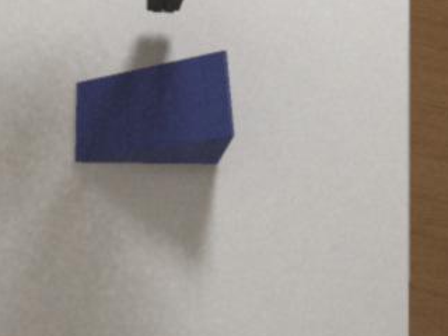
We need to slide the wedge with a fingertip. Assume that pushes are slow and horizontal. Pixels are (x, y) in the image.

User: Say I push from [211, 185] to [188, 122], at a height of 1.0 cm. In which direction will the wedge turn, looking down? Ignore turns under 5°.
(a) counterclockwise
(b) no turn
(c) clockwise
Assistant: a
